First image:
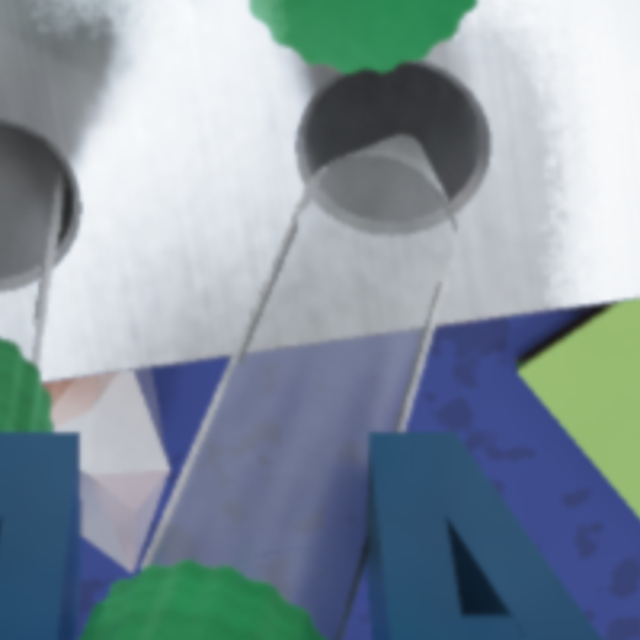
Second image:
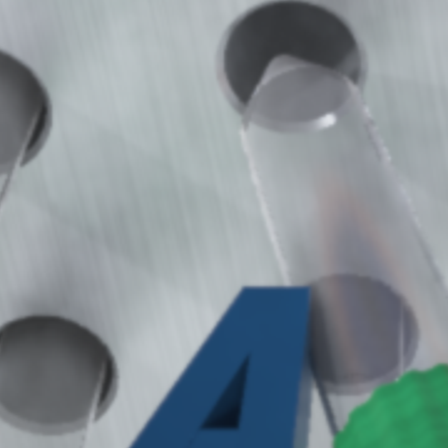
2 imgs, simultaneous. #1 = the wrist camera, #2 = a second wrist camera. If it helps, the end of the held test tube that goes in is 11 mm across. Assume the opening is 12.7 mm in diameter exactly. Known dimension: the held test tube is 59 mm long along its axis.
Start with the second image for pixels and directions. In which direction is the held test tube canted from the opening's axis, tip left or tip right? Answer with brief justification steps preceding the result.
Tip at (282,68)
30 mm back along its center line: (356,263)
If it were straight, that would be at (250,285)
The difference has a component of 102.0 px right
At about 13.39 px/mm, that's 102.0 / 13.39 = 7.6 mm
Its tail end leans asin(7.6 / 30) = 15° that way, so its tip points left
Answer: left
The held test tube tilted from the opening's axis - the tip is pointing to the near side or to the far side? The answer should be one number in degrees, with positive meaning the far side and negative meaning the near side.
4
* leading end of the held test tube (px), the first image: (404,152)
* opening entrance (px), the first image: (393,147)
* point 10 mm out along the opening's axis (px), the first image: (404,221)
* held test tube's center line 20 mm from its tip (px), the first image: (345,316)
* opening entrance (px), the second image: (291,66)
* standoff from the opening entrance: 0.5 mm
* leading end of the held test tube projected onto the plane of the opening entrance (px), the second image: (283,65)
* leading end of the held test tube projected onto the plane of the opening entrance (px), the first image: (403,148)
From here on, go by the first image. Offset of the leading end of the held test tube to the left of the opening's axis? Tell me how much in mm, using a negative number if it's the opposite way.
-0.7
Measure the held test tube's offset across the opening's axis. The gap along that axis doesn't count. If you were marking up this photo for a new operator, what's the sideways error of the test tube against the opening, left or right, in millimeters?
Right, 0.7 mm
